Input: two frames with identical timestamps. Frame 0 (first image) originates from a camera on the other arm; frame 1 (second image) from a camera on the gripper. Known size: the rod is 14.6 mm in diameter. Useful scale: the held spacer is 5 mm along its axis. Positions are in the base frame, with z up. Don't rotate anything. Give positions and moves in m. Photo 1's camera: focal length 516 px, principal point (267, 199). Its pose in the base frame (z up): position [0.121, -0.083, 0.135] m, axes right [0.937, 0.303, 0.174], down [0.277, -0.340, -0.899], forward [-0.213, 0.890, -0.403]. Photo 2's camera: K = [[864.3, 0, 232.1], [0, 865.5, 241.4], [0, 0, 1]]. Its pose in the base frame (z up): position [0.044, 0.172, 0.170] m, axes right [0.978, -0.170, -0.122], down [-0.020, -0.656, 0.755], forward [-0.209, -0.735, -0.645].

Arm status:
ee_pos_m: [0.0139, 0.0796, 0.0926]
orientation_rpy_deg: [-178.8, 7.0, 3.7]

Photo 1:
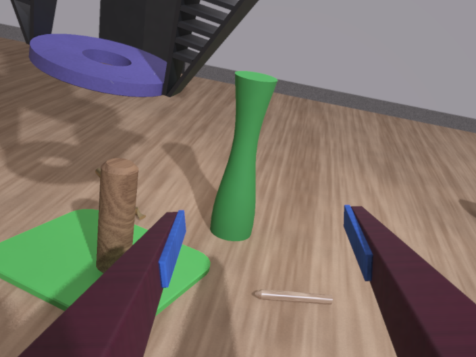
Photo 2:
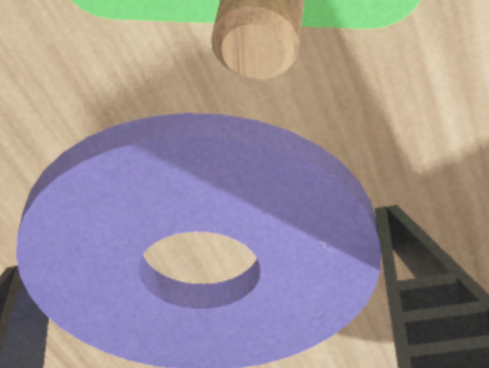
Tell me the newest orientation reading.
[-178.8, 7.0, 3.7]

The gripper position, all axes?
[0.0139, 0.0796, 0.0926]

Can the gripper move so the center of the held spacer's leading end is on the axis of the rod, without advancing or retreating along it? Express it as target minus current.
[0.0047, 0.0062, 0.0000]
